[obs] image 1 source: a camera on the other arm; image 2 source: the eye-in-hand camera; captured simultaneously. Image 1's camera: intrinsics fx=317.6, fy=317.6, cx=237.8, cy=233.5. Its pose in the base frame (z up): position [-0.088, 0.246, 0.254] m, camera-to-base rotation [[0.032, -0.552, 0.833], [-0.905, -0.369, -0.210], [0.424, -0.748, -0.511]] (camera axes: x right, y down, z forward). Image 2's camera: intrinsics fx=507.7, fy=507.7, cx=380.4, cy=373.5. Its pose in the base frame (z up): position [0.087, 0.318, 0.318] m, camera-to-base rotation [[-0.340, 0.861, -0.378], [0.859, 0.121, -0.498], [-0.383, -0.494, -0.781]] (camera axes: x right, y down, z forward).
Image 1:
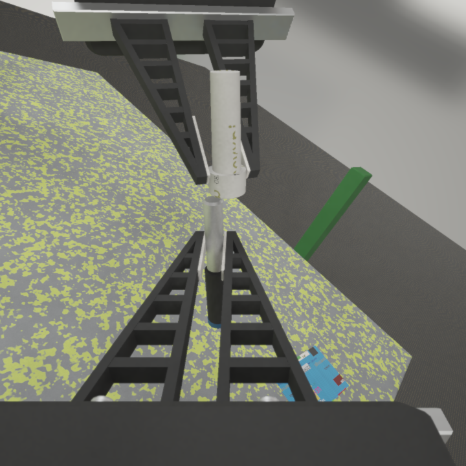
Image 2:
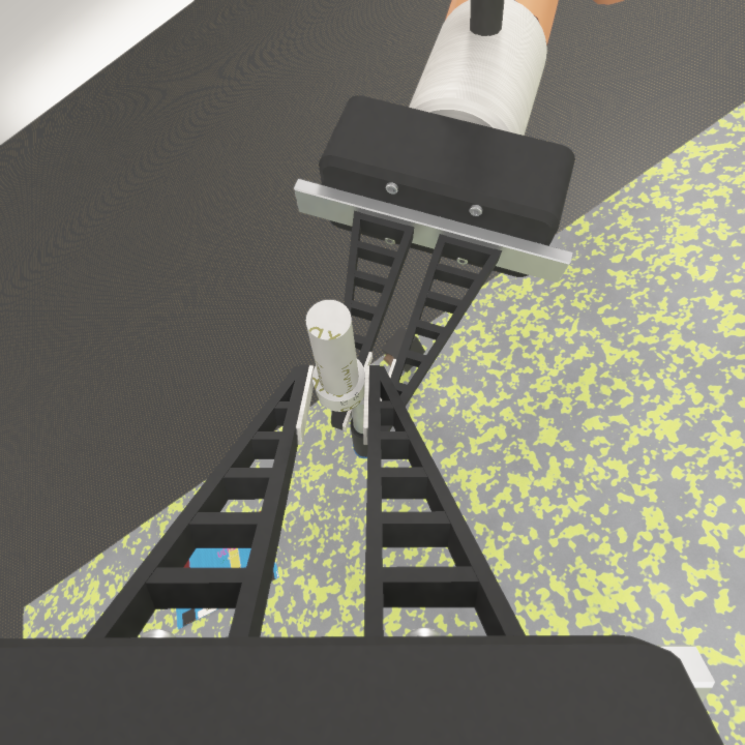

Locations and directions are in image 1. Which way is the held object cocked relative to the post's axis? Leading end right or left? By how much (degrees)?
0°
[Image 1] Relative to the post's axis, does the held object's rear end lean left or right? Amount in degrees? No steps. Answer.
0°
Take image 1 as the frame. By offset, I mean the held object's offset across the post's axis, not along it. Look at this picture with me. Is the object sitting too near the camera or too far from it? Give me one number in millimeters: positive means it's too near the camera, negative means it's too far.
-2 mm
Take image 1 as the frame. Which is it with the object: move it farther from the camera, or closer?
Move it closer to the camera, 2 mm.
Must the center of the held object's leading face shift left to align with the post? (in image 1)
yes
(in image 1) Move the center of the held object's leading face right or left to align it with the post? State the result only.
left
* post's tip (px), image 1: [212, 199]
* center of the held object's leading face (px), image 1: [227, 191]
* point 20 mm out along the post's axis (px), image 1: [210, 153]
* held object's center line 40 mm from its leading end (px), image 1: [225, 88]
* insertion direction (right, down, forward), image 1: [0.00, 0.85, 0.53]
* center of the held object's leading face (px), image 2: [341, 388]
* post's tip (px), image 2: [362, 390]
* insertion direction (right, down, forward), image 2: [-0.01, 0.37, 0.93]
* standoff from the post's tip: 3 mm
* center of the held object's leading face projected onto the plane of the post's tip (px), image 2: [341, 391]
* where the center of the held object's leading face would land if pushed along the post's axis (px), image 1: [227, 197]
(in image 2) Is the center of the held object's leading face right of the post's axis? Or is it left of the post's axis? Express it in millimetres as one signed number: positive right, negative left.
-6
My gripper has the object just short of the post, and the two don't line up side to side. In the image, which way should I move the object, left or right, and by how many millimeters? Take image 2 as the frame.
Right, 6 mm
